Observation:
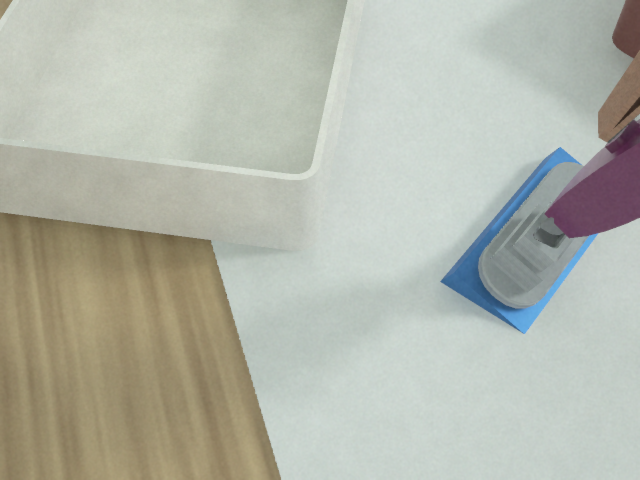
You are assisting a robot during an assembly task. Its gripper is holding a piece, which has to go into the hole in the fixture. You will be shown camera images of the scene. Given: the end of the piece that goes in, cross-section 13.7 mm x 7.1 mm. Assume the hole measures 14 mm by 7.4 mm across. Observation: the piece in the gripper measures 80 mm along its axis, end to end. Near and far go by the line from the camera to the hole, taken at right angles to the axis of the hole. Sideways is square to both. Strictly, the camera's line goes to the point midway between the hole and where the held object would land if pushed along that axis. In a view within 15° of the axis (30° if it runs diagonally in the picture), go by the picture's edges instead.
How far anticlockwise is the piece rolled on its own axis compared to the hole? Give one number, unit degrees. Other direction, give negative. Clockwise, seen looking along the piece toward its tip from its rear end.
1
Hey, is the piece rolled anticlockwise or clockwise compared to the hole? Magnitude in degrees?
Anticlockwise, 1 deg
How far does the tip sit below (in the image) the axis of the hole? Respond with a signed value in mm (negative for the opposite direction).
-2.2
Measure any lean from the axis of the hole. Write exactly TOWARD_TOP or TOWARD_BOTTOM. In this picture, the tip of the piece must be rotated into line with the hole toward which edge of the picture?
TOWARD_BOTTOM
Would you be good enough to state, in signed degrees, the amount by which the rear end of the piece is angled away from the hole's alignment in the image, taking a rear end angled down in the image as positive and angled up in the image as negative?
+7°
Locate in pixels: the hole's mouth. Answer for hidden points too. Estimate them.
(553, 229)
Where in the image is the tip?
(552, 221)
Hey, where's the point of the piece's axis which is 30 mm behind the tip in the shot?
(616, 182)
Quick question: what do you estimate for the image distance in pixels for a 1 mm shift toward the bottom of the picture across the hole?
3.2
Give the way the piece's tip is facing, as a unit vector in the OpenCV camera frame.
[-0.34, 0.35, 0.88]
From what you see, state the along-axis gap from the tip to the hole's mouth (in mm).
2.0 mm
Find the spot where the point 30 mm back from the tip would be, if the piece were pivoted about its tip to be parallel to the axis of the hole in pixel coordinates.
(606, 173)
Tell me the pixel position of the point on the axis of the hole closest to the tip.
(557, 227)
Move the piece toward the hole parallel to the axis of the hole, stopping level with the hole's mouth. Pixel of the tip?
(548, 224)
